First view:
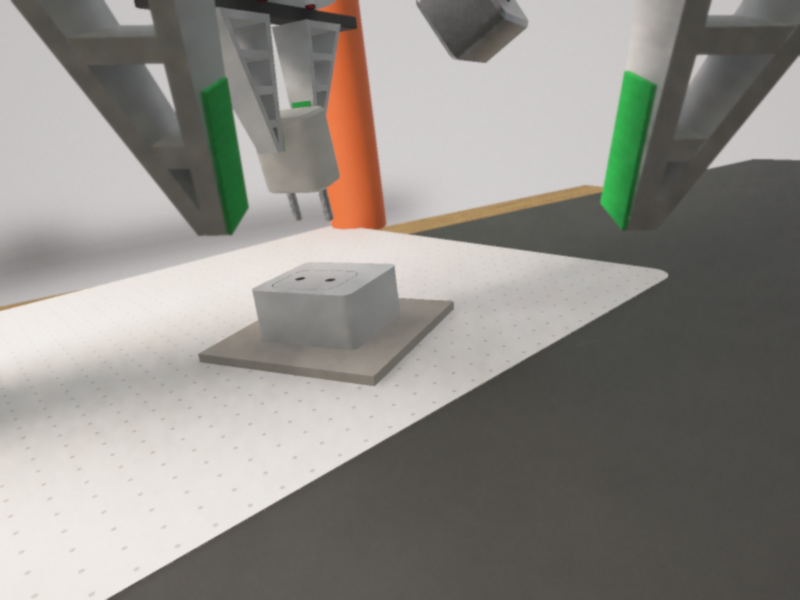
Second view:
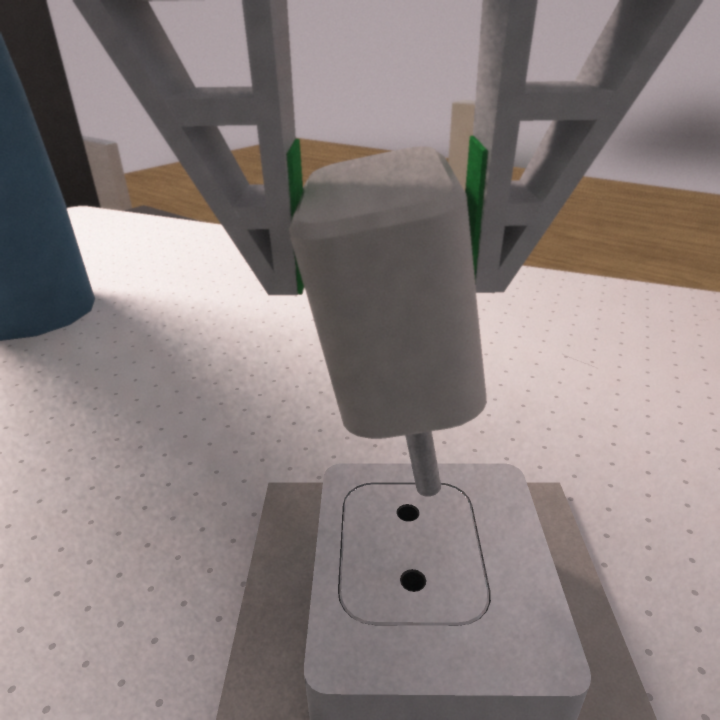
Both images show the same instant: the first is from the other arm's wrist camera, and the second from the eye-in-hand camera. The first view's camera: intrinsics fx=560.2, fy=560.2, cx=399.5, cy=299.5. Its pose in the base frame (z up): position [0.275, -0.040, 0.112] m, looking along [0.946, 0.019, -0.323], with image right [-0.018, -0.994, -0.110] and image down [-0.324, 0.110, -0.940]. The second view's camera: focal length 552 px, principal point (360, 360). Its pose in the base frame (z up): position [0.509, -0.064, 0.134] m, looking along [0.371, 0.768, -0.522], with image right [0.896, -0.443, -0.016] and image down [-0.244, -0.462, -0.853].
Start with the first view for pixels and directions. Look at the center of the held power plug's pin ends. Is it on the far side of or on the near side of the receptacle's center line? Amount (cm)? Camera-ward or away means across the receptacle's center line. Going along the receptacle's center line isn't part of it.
0.15 cm to the near side

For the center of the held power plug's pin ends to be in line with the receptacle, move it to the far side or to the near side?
far side

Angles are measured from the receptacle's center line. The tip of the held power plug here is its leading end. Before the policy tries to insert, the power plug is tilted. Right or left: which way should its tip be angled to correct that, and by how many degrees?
Left, 6 degrees

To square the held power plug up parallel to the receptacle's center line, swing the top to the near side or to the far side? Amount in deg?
9° to the far side

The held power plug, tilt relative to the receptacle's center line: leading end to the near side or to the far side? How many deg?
9° to the far side
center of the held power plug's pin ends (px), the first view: (313, 219)
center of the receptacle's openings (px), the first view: (315, 279)
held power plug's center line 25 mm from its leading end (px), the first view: (301, 171)
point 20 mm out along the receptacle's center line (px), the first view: (308, 242)
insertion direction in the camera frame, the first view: [0.11, 0.94, 0.32]
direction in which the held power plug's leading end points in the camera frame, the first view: [0.17, 0.86, 0.48]
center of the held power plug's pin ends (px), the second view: (424, 452)
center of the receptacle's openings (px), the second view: (410, 544)
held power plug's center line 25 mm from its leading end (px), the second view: (403, 342)
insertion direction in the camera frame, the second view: [0.02, 0.85, 0.52]
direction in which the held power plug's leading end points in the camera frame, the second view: [0.20, 0.83, 0.52]
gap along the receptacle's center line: 3.11 cm
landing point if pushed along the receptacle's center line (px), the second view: (417, 560)
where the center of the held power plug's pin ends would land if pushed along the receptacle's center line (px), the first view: (323, 278)
